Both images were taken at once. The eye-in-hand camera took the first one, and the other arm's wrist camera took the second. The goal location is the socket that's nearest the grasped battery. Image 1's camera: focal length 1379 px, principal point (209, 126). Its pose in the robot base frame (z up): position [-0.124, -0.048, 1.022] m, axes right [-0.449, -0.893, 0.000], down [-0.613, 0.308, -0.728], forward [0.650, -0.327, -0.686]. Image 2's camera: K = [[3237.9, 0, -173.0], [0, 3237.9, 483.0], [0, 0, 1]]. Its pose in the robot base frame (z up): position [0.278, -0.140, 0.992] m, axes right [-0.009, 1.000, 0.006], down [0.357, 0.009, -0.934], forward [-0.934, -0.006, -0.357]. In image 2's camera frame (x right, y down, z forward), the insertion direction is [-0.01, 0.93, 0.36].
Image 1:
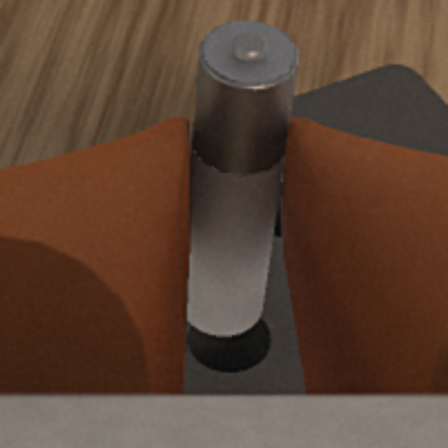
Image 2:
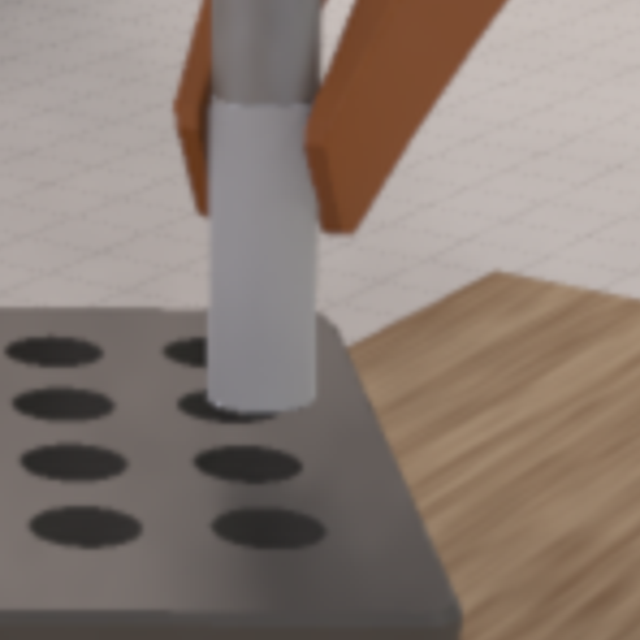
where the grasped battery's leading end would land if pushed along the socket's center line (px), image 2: (257, 466)
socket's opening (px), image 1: (229, 338)
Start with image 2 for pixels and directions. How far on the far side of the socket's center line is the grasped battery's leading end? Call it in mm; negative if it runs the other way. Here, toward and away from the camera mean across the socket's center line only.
-0.5
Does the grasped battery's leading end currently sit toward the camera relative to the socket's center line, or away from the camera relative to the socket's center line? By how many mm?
toward, 0.5 mm
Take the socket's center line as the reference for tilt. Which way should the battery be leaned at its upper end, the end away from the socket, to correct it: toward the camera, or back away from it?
Toward the camera
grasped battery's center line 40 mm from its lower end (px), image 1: (246, 78)
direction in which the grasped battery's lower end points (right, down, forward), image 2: [0.02, 0.96, 0.29]
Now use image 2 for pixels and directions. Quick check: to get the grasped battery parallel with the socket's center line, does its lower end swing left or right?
left
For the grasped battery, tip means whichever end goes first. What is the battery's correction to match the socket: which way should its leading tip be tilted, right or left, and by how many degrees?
Left, 2 degrees
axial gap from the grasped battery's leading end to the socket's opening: 6.9 mm
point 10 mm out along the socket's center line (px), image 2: (253, 369)
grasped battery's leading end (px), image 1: (221, 303)
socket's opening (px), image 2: (247, 464)
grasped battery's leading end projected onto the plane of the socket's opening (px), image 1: (221, 337)
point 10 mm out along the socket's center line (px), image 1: (230, 289)
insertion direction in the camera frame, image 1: [0.00, 0.73, 0.69]
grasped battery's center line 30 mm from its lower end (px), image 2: (265, 100)
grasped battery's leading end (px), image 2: (260, 400)
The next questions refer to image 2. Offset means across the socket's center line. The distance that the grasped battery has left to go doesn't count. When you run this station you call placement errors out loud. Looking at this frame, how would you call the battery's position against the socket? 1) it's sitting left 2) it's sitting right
2
